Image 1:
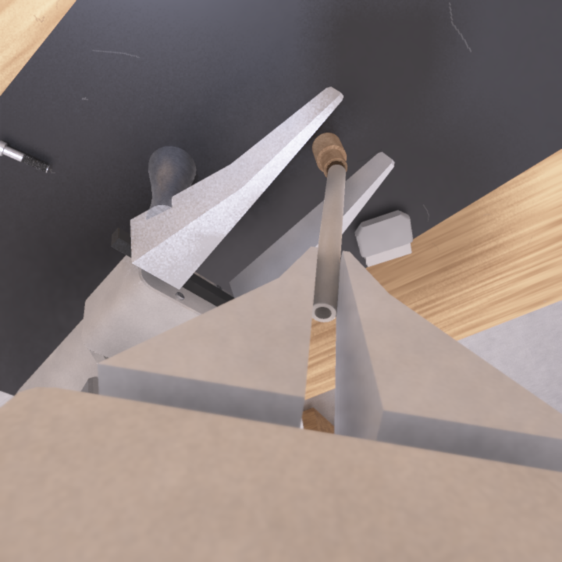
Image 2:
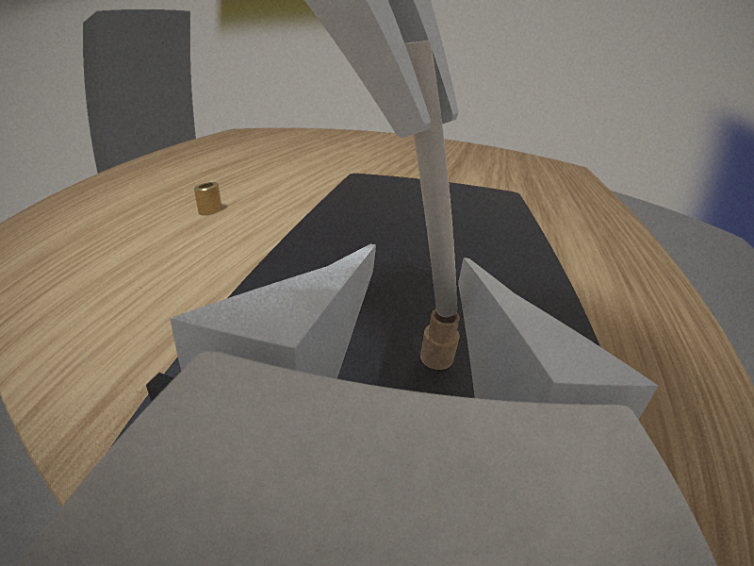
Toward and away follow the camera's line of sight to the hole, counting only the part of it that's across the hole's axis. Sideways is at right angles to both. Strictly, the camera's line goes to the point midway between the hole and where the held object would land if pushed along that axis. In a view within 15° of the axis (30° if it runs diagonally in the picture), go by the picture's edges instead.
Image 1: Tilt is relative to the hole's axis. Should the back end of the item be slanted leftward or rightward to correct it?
It should be slanted rightward.

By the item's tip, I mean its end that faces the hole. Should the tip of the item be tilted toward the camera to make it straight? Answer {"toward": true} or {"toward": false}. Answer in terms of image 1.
{"toward": true}

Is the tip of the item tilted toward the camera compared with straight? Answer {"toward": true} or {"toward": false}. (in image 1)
{"toward": false}
